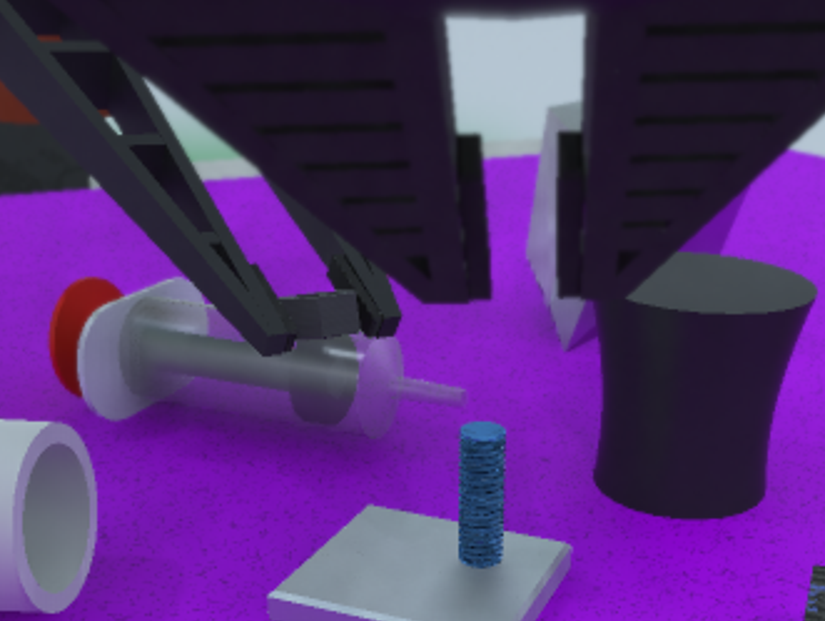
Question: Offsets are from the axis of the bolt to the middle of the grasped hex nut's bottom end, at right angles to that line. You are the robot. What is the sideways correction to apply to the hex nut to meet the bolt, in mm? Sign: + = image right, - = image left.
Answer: +26 mm
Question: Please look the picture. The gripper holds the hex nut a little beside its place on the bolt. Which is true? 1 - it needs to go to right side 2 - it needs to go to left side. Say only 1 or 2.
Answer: 1
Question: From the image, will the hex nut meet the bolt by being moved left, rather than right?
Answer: No
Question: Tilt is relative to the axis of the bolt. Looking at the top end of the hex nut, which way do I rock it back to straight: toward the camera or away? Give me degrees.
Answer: Toward the camera, 12°
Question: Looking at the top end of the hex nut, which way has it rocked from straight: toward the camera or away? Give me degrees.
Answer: Away from the camera, 12°
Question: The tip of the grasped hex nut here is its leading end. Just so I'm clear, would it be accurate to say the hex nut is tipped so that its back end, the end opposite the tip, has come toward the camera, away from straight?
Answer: No
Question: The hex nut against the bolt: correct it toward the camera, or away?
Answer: toward the camera
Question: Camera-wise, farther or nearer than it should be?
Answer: Farther
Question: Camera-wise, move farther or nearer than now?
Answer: Nearer
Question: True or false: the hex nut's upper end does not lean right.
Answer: true
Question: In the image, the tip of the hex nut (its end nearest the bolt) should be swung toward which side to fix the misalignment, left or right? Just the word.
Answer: left
